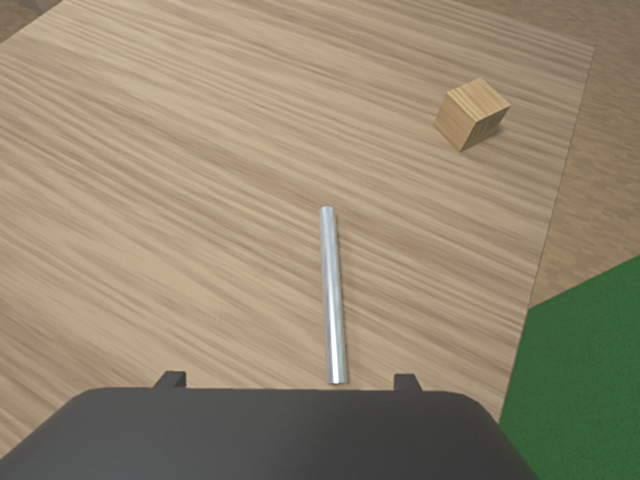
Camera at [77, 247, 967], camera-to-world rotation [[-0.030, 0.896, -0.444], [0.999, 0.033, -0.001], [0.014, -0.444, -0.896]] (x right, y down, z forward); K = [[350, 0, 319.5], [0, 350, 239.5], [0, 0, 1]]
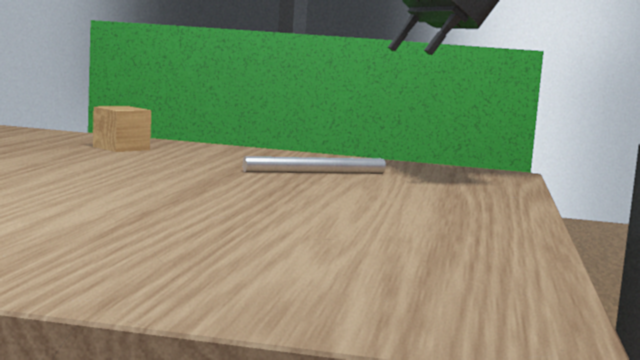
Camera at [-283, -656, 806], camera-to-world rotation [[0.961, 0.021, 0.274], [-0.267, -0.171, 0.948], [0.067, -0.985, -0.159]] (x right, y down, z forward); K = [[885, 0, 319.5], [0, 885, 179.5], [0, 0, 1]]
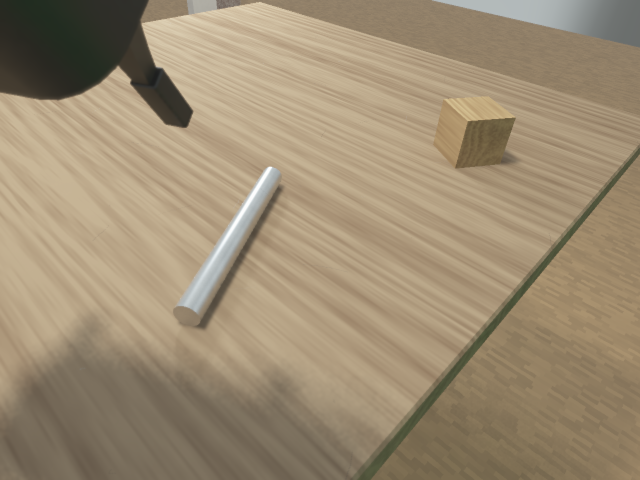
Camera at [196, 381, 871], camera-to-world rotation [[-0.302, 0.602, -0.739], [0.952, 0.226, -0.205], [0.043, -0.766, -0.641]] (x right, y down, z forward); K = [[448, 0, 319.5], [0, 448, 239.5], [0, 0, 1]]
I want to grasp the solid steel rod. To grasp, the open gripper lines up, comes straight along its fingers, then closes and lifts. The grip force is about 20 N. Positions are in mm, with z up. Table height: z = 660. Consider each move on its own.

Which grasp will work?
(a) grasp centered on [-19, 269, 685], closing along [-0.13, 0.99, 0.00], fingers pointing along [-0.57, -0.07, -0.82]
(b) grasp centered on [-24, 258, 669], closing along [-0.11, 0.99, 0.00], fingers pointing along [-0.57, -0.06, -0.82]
(b)

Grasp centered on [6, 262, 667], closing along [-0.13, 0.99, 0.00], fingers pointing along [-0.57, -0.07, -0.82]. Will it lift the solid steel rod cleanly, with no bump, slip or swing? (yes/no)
yes

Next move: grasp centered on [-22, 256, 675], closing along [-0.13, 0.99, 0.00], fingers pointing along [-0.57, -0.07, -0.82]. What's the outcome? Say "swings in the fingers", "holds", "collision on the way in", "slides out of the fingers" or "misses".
slides out of the fingers

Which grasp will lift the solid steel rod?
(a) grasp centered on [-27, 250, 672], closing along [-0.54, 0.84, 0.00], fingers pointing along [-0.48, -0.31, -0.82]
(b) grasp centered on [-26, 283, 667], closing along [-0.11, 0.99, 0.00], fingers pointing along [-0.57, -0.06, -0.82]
(b)

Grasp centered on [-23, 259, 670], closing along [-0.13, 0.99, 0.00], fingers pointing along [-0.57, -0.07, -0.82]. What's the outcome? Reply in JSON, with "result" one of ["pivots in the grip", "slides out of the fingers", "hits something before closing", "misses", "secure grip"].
{"result": "secure grip"}
